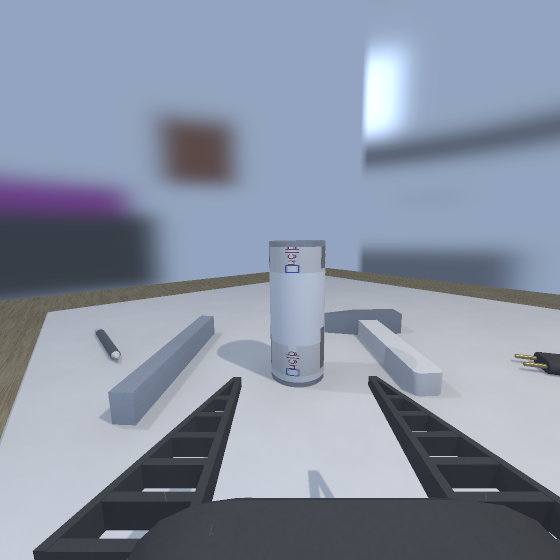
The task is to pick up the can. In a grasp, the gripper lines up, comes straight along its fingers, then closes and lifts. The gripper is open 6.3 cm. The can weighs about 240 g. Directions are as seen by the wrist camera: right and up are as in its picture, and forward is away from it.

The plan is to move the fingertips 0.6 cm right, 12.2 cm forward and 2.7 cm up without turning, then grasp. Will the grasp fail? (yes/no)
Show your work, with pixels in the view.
Open fingertips: [266, 304] and [332, 303]
Their height above the table: 7.4 cm
Way in: clear.
The fingers overlap it by 2.0 cm from their tips.
Width at the pads: 5.0 cm
Once gripped, the pads press on it about 15° from head-on.
Weight: about 240 g
Center of mass: [297, 309]
The pads can hold that.
Answer: no

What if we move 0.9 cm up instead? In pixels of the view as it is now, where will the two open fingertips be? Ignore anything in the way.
[241, 364] and [368, 363]

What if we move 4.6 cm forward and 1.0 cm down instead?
[251, 370] and [345, 369]

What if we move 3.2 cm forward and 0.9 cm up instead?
[249, 347] and [350, 347]

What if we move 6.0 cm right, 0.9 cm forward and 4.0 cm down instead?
[356, 450] and [475, 450]

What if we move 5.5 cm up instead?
[241, 271] and [368, 270]

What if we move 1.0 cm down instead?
[241, 401] and [368, 400]

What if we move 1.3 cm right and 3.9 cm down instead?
[268, 458] and [395, 458]
